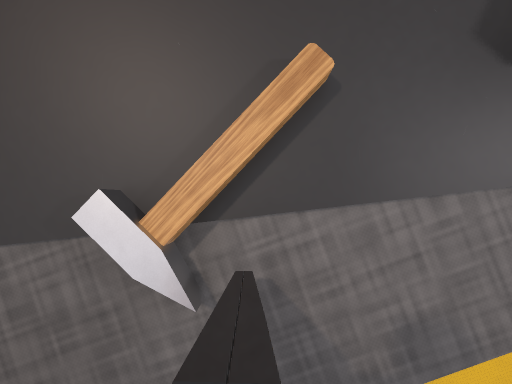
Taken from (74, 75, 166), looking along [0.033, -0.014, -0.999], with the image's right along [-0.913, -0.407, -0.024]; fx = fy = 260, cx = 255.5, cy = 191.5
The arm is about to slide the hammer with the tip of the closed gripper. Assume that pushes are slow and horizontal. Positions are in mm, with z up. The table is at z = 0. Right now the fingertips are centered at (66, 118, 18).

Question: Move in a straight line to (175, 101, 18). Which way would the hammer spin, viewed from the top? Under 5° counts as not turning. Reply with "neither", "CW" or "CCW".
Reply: neither

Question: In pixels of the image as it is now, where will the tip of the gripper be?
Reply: (85, 169)

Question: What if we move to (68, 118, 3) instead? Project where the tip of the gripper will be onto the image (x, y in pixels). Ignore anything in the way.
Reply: (243, 265)
